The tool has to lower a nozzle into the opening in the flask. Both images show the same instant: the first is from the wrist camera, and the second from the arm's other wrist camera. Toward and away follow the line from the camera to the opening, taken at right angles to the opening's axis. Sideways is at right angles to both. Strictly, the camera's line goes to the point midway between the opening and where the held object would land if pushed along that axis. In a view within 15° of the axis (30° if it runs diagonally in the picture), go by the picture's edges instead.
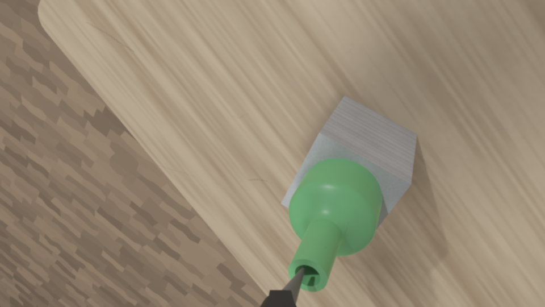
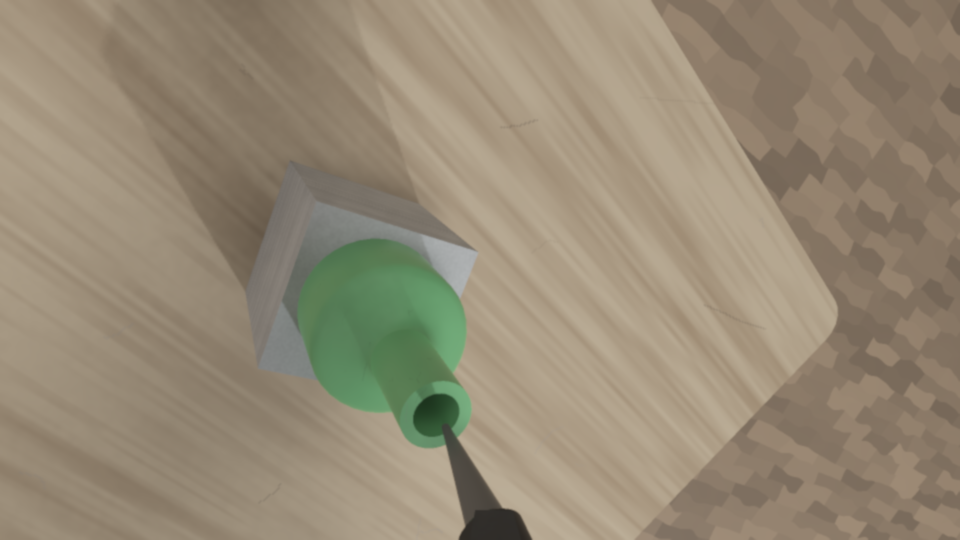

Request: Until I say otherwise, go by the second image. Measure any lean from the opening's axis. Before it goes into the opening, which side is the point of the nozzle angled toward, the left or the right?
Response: It's angled toward the right.

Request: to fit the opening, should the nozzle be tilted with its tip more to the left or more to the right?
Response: left

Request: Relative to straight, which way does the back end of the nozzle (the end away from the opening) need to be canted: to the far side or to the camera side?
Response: Camera side

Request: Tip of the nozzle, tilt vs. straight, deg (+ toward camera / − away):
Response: 11.2°

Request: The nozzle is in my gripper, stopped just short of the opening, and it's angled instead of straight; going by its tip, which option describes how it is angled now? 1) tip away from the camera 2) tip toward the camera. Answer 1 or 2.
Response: 2

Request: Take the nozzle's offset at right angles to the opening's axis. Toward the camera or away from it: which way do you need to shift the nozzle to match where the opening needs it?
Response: Toward

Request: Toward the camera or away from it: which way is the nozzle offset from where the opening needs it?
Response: Away

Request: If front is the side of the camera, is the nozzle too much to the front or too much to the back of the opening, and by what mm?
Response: Too much to the back, 3.0 mm.
